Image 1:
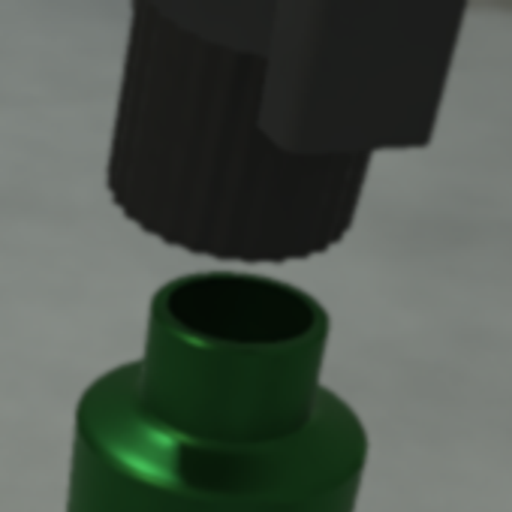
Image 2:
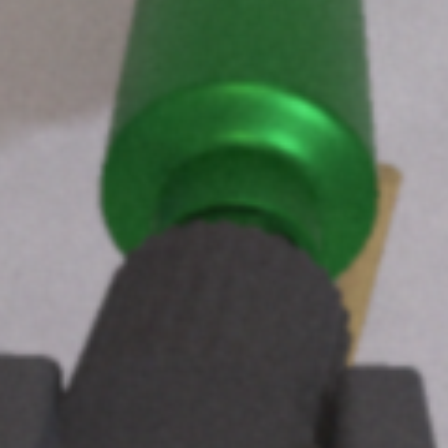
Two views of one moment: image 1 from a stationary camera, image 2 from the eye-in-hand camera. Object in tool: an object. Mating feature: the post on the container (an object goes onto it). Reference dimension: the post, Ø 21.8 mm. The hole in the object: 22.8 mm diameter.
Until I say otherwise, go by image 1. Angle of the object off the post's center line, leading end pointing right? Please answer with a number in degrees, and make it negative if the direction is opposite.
-3.9
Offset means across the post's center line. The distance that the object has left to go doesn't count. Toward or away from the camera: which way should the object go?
Away from the camera
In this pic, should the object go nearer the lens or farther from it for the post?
Farther
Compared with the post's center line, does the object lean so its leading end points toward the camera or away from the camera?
away
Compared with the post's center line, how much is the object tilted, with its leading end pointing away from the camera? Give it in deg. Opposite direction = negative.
7.6
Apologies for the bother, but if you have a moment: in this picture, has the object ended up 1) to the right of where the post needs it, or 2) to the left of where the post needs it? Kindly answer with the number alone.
2
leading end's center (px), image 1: (229,193)
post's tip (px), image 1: (240,309)
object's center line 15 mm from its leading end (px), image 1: (258,66)
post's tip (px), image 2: (234,273)
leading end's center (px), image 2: (228,323)
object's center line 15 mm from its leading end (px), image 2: (201,411)
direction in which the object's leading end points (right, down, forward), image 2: [0.21, -0.57, 0.80]
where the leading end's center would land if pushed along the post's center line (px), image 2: (232,247)
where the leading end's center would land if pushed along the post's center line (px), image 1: (211,312)
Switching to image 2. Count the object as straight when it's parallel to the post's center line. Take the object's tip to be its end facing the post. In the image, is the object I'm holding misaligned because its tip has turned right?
Yes
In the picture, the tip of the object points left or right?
right
